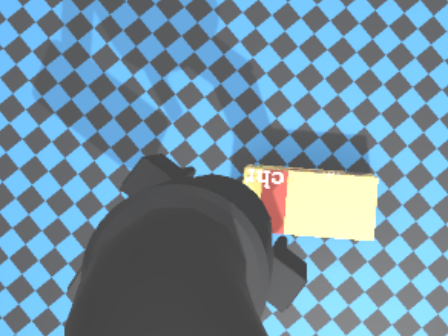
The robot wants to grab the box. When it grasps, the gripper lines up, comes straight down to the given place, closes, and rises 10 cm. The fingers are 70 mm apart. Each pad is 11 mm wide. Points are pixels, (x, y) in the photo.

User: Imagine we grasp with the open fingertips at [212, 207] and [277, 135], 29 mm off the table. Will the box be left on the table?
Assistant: Yes.
